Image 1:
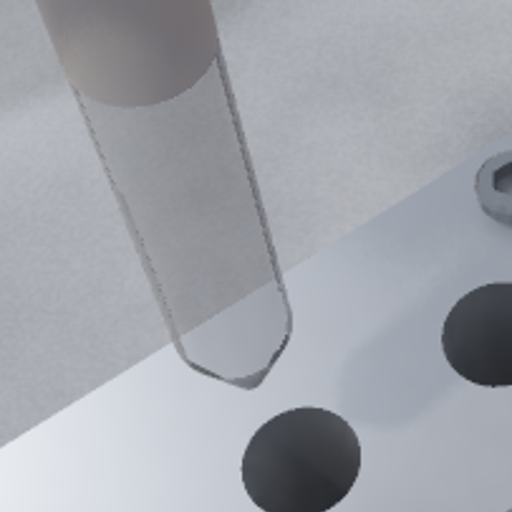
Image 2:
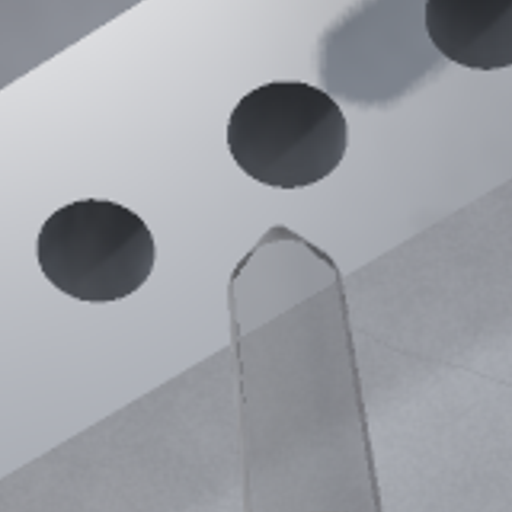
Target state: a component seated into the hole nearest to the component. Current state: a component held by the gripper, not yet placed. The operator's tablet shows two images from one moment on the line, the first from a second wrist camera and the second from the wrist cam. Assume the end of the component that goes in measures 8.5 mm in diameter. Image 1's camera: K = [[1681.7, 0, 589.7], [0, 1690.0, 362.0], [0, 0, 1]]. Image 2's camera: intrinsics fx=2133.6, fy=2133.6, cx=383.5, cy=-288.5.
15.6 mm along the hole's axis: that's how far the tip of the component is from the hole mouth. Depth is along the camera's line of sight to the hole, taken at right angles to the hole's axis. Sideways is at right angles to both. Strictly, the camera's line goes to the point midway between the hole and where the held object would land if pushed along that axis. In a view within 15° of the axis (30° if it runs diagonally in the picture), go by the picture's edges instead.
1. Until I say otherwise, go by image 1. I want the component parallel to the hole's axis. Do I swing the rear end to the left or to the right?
Left
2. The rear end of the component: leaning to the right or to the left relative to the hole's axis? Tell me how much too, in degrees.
Right, 6 degrees
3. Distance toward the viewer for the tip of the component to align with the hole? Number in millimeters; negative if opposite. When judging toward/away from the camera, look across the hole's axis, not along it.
0
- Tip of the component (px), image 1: x=249, y=377
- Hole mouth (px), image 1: x=301, y=462
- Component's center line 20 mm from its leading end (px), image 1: x=200, y=229
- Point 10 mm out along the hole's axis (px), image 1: x=269, y=410
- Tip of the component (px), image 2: x=278, y=237
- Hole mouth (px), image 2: x=287, y=135
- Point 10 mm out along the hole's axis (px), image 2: x=281, y=198
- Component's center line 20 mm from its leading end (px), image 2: x=297, y=391
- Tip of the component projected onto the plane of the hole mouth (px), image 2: x=287, y=134
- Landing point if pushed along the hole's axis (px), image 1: x=300, y=461
